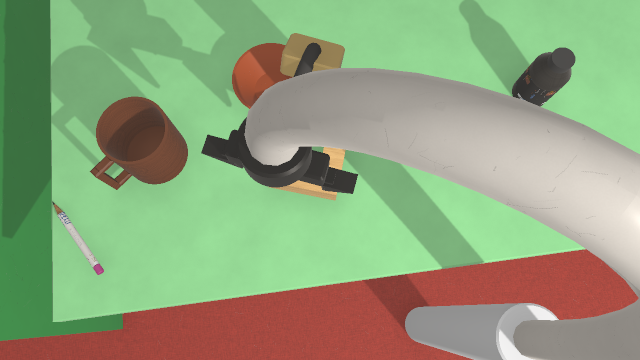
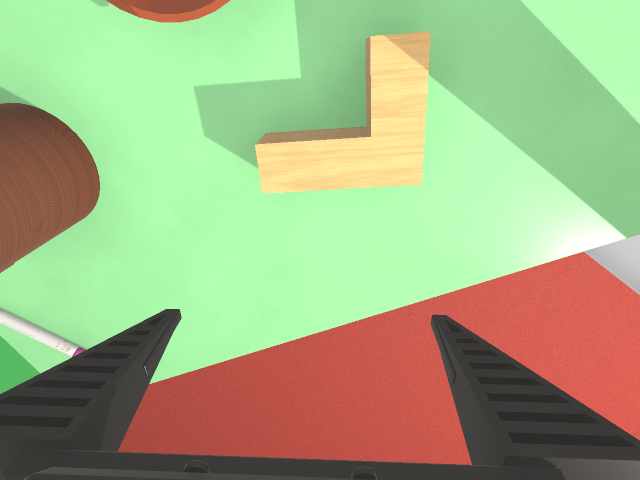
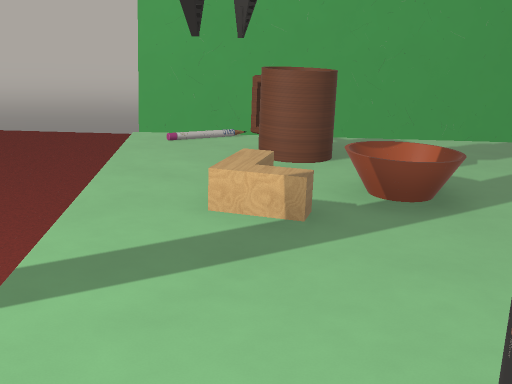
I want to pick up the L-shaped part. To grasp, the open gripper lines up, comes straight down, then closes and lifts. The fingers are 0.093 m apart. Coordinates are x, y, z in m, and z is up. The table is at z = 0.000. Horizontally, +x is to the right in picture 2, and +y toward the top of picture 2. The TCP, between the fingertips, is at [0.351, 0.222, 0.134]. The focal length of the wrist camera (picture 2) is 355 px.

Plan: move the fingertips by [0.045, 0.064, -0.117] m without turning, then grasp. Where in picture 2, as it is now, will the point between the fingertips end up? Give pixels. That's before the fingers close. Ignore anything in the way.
[396, 100]

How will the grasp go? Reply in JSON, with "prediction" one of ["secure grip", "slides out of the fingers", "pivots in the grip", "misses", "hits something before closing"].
{"prediction": "secure grip"}

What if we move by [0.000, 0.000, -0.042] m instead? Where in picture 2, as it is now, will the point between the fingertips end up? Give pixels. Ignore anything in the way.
[311, 258]

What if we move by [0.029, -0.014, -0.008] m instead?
[378, 332]
